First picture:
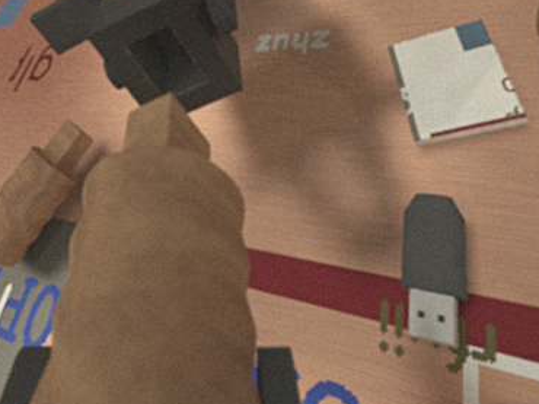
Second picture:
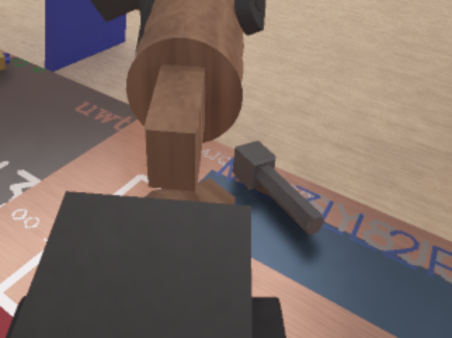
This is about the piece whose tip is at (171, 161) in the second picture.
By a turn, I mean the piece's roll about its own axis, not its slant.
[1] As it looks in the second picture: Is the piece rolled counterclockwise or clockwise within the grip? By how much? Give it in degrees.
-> 29 deg clockwise

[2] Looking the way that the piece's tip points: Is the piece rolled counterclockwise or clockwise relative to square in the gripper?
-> counterclockwise

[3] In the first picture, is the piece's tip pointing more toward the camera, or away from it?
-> away

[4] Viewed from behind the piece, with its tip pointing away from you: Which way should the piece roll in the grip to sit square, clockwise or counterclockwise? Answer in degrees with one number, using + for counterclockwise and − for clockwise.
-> -29

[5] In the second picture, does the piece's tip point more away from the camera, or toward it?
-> toward

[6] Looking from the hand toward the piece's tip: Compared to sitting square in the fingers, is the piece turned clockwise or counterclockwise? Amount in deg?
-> 29 deg counterclockwise
